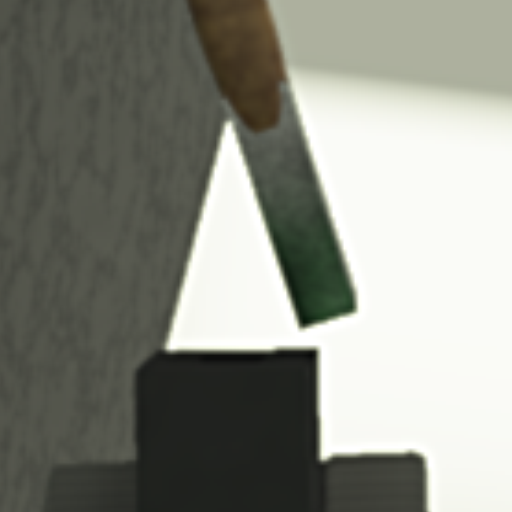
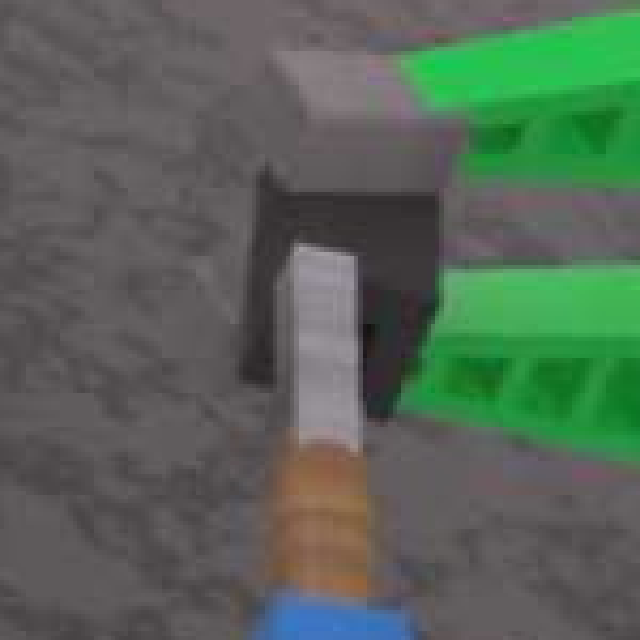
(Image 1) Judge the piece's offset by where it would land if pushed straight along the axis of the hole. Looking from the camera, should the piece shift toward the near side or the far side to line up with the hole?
Near side
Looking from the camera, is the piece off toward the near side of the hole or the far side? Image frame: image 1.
Far side
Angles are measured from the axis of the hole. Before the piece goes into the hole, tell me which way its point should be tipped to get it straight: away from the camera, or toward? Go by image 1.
Toward
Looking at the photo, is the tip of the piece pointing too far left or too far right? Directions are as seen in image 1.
It's pointing too far right.
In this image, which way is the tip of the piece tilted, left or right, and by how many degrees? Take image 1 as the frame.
Right, 16.5 degrees
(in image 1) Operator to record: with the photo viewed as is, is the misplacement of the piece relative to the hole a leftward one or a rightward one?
Rightward
